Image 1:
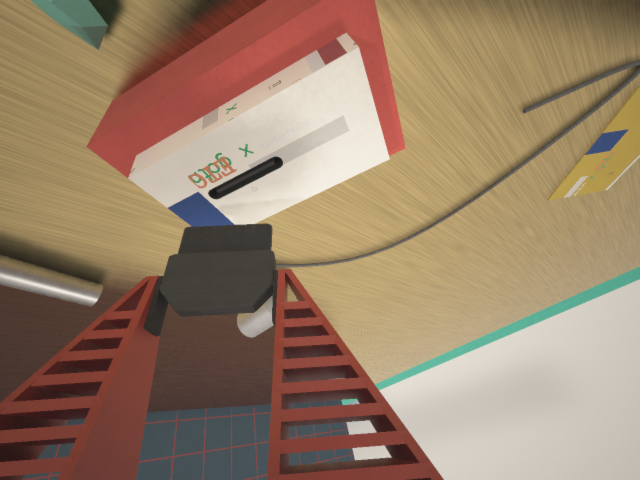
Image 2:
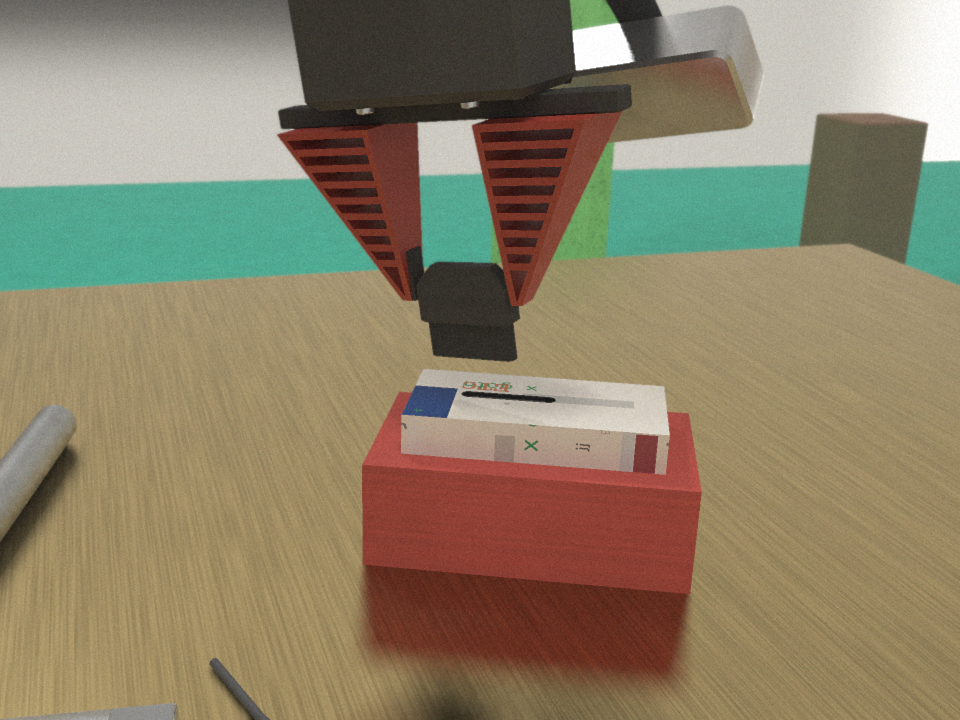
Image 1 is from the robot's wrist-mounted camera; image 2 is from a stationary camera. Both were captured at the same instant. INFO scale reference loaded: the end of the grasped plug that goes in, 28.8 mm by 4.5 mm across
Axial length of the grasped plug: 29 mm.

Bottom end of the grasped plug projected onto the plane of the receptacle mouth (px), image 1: (228, 200)

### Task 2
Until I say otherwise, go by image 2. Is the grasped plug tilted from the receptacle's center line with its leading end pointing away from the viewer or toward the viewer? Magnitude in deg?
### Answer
0°
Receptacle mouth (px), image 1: (245, 178)
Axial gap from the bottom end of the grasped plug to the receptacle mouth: 14.1 mm
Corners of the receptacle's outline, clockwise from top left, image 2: (463, 390), (555, 397), (554, 403), (461, 396)
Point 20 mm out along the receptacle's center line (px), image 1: (247, 220)
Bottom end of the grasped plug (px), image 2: (474, 356)
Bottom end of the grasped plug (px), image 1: (229, 228)
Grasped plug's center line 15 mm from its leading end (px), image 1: (222, 267)
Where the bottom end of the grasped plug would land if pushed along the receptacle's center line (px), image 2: (473, 400)

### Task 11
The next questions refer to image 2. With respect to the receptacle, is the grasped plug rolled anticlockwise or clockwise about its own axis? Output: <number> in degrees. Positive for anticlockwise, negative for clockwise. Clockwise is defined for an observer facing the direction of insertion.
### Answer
-24

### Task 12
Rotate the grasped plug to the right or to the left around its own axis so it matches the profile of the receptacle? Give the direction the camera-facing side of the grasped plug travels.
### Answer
Right
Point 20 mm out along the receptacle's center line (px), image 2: (511, 335)
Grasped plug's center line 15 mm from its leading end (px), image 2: (468, 309)
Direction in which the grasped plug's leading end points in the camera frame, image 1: [-0.06, -0.81, 0.58]

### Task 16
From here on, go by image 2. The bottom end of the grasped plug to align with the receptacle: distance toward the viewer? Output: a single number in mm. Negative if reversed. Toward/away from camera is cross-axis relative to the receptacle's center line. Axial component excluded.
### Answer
-3.9

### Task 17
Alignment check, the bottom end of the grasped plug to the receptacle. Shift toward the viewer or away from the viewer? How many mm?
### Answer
3.9 mm away

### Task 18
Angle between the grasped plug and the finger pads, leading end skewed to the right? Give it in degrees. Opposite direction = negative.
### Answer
0
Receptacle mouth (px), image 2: (508, 396)

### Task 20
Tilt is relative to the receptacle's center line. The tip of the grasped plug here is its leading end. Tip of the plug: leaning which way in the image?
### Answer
Right

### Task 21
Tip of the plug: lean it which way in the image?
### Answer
Left

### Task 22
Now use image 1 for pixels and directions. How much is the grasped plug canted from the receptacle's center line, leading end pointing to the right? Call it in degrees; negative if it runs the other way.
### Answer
7

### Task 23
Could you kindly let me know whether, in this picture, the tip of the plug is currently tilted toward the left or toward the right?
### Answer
The tip is tilted toward the right.
